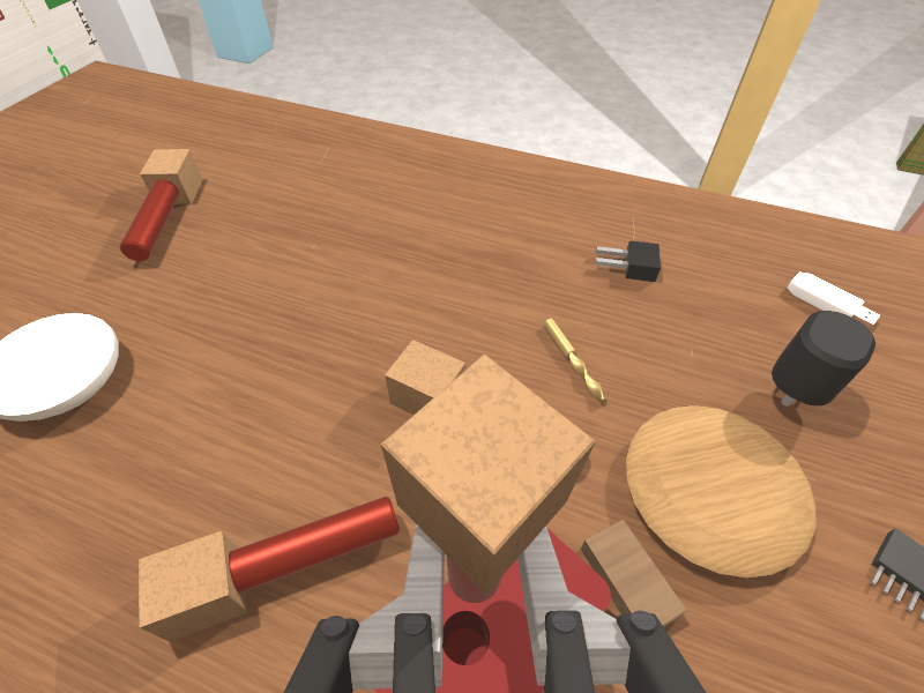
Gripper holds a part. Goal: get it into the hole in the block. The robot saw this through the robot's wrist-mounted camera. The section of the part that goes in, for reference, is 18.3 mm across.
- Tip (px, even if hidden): (474, 574)
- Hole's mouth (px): (465, 637)
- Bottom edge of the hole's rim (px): (465, 665)
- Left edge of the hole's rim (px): (441, 637)
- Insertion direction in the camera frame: [0.00, 0.63, 0.78]
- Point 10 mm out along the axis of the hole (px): (465, 631)
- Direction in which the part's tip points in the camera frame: [-0.01, 0.57, 0.82]
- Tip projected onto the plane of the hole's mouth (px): (472, 601)
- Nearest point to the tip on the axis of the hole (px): (466, 614)

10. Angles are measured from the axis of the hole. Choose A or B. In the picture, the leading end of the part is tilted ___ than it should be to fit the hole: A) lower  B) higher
B

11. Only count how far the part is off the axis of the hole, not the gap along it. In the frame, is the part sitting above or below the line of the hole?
Above

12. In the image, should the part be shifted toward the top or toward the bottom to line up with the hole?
Toward the bottom

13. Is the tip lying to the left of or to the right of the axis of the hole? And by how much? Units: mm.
Right, 2.9 mm
